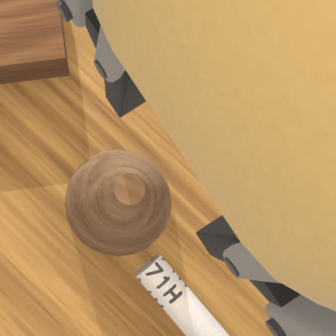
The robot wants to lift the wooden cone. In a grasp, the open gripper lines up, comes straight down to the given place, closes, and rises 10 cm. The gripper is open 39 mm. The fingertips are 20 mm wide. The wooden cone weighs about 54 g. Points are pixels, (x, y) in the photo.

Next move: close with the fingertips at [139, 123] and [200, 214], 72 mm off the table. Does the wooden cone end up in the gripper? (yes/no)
no
